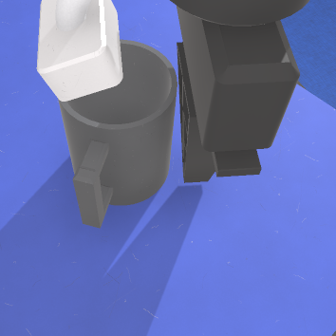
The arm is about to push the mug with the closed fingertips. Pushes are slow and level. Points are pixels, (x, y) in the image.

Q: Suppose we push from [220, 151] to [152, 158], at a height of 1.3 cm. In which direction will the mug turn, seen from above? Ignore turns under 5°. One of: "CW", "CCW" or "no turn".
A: no turn
